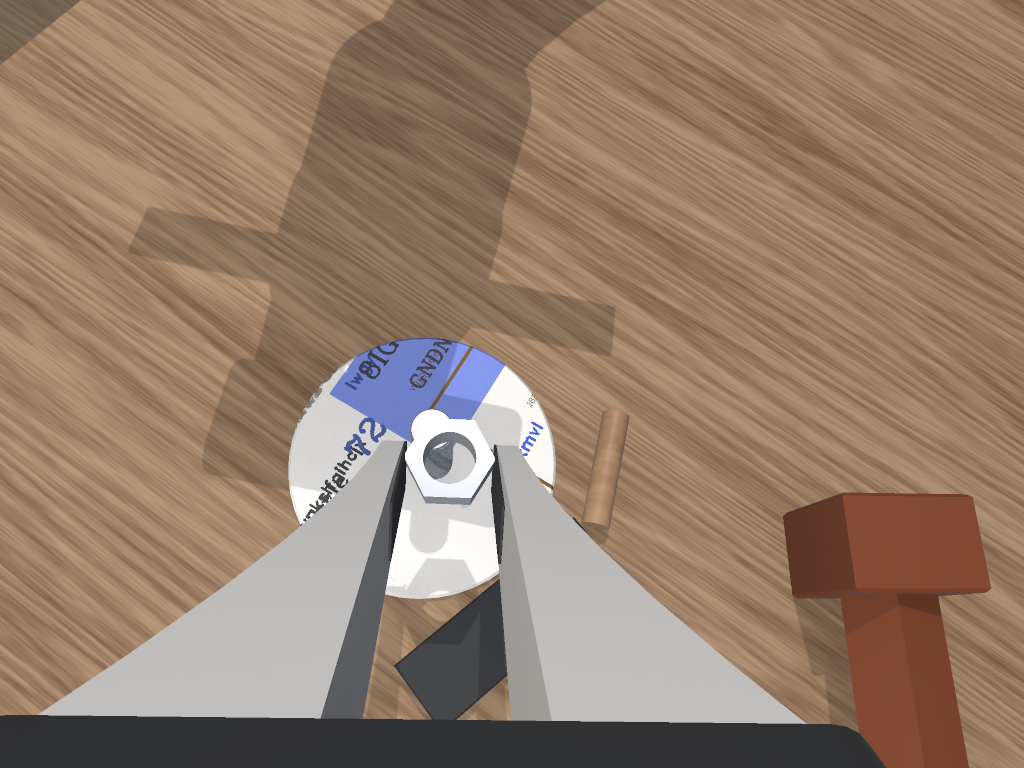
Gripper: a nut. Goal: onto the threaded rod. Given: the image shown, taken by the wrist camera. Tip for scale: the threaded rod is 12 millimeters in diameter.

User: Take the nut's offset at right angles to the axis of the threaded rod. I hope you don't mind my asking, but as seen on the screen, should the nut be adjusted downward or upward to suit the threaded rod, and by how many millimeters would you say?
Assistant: Upward, 11.9 mm

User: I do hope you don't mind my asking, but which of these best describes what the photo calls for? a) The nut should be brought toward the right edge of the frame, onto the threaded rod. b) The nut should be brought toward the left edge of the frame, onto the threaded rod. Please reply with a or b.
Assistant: b
